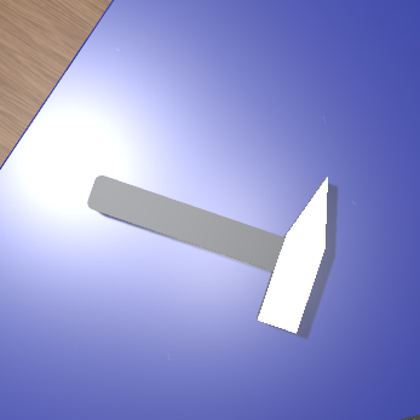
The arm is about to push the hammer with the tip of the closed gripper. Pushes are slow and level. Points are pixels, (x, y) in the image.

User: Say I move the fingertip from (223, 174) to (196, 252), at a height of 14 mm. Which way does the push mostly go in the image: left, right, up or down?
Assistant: down

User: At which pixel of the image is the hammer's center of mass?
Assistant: (287, 262)

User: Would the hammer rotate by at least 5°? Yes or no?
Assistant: Yes
